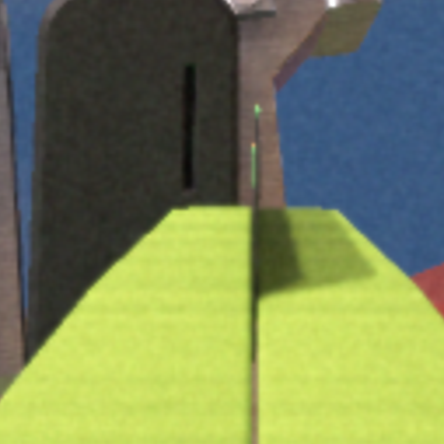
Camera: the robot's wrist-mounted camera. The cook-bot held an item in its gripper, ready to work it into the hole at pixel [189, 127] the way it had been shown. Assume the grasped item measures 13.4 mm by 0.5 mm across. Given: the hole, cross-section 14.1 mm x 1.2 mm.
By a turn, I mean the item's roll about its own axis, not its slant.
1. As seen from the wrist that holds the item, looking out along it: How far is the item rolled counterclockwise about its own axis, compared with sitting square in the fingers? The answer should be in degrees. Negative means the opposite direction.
-1
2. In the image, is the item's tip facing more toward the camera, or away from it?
away
